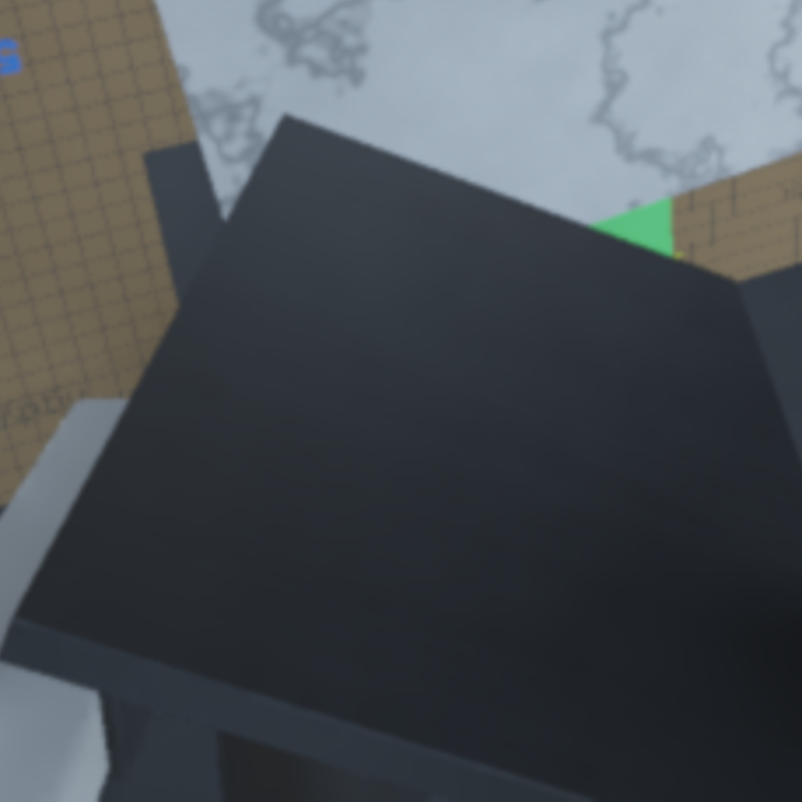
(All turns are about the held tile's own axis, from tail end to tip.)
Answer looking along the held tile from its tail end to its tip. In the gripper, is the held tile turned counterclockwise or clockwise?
Clockwise
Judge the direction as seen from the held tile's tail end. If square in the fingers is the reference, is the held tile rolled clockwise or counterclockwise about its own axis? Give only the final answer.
Clockwise
